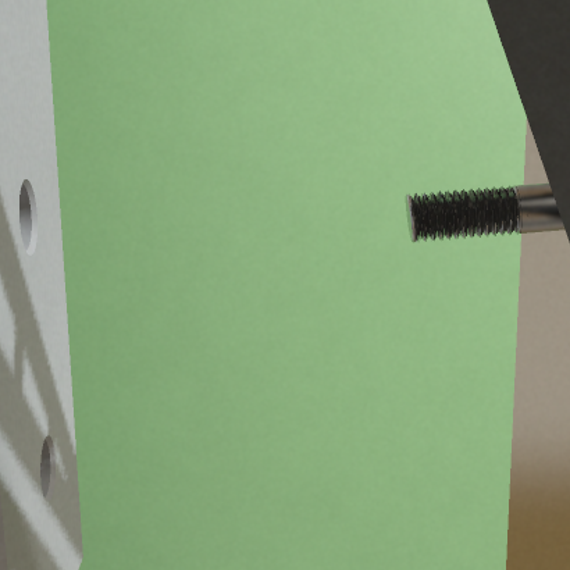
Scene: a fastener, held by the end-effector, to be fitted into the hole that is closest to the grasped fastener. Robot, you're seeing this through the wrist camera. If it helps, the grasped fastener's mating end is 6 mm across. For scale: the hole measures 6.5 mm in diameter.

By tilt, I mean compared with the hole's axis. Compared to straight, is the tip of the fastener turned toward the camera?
No
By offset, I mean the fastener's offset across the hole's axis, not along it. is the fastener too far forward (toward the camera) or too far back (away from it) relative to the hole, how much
too far back, 7.3 mm
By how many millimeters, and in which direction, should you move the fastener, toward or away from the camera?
7.3 mm toward the camera
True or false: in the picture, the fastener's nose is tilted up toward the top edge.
False
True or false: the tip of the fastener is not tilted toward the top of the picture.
True
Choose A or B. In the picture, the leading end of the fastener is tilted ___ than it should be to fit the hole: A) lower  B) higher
A
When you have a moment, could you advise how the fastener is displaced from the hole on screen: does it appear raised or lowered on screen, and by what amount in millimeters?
Raised, 3.9 mm
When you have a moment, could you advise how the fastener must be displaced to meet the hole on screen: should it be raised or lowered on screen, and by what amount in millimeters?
Lowered, 3.9 mm
